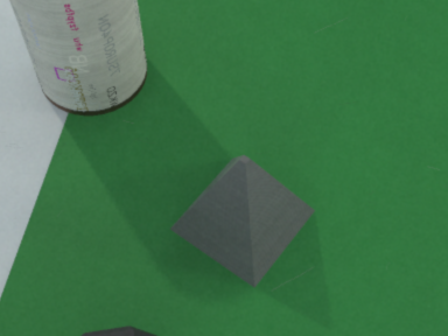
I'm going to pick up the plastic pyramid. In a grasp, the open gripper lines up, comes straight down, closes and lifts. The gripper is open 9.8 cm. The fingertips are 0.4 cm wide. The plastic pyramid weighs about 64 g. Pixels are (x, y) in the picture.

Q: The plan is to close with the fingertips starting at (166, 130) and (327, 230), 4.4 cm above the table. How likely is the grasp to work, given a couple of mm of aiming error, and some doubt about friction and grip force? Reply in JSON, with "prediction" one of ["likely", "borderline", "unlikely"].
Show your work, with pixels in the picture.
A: Way in: clear.
The fingers overlap it by 1.8 cm from their tips.
Width at the pads: 1.8 cm
Once gripped, the pads press on it about 25° from head-on.
Weight: about 64 g
Center of mass: (243, 205), 0.0 cm horizontally from the middle of where it's gripped
The pads can hold that.
Answer: {"prediction": "likely"}
